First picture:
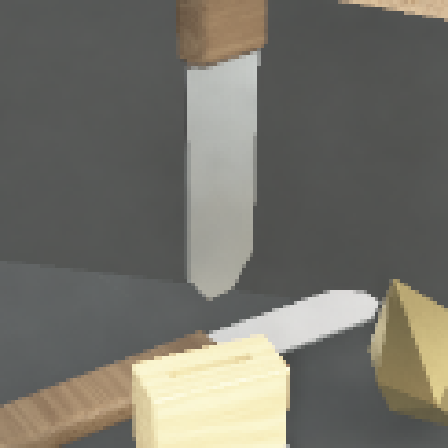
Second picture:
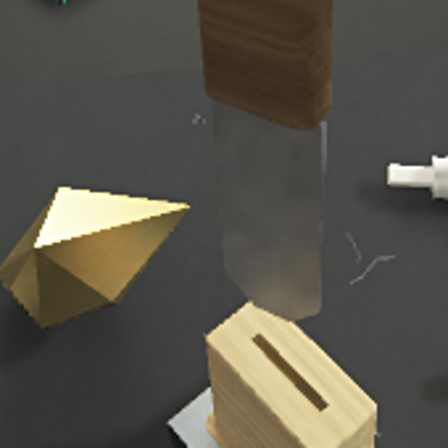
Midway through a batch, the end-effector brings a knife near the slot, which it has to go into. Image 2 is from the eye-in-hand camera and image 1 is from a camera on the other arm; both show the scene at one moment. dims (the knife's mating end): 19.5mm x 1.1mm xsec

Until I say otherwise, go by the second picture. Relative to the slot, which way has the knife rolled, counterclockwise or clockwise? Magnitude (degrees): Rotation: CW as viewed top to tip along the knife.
21° counterclockwise
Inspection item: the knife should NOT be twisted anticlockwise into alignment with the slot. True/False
True
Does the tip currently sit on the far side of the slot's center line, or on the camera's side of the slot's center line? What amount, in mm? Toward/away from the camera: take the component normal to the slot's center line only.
1.3 mm to the far side
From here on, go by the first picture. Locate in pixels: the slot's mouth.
(210, 366)
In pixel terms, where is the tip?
(219, 293)
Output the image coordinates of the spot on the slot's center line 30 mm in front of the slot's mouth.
(210, 257)
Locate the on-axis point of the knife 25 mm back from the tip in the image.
(220, 198)
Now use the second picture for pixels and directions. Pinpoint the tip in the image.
(273, 313)
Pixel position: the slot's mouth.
(288, 371)
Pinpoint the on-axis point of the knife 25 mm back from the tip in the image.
(270, 234)
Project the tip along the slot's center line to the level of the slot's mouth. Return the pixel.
(274, 365)
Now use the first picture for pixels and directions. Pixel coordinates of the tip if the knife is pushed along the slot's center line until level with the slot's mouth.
(219, 360)
